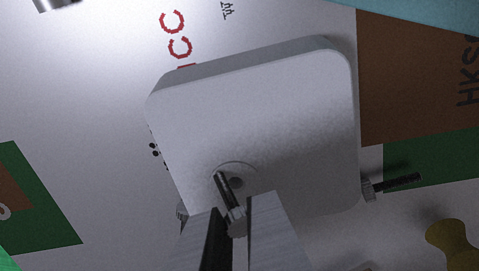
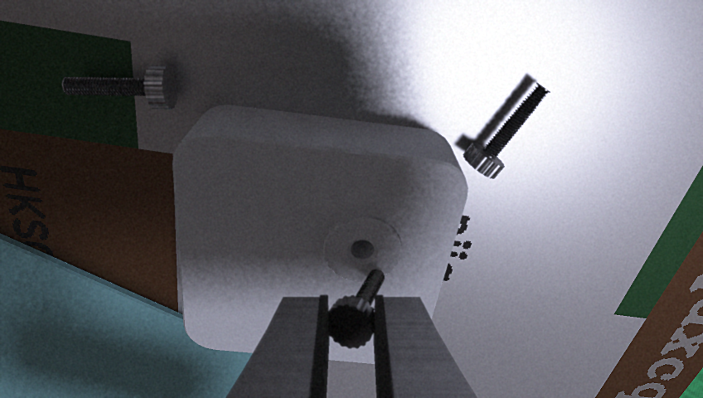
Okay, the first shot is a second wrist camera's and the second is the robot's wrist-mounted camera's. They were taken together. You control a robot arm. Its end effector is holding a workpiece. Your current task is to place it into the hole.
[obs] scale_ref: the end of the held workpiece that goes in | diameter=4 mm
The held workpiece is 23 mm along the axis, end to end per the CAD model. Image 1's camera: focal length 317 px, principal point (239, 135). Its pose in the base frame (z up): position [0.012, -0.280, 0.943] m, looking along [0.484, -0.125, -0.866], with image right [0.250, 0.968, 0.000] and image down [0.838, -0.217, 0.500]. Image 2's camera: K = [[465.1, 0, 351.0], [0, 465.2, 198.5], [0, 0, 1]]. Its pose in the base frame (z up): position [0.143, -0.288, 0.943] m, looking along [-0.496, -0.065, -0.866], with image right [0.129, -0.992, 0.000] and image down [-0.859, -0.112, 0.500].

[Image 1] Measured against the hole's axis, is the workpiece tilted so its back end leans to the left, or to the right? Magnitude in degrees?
21 degrees right
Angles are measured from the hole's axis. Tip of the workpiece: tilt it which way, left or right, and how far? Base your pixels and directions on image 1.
21° to the right
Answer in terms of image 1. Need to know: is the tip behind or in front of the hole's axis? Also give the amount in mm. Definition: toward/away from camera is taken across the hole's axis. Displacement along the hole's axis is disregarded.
4 mm in front
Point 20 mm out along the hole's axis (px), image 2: (364, 313)
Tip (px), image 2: (377, 276)
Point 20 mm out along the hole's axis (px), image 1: (234, 227)
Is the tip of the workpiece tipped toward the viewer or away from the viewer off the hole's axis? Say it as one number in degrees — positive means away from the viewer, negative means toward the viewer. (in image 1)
-5
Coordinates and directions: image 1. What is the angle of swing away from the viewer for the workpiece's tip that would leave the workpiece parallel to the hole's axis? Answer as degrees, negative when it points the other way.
5
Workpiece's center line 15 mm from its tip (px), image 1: (233, 207)
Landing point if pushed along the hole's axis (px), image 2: (376, 274)
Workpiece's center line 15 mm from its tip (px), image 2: (359, 306)
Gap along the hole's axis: 1 mm
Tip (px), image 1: (218, 175)
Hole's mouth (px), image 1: (235, 184)
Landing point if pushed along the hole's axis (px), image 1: (218, 173)
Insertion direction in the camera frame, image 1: [0.00, -0.50, 0.87]
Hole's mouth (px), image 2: (362, 251)
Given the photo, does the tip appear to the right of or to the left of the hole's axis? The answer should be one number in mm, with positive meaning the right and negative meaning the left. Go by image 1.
-6
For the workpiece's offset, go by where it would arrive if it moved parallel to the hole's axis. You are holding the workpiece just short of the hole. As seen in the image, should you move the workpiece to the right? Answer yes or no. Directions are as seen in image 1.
Yes
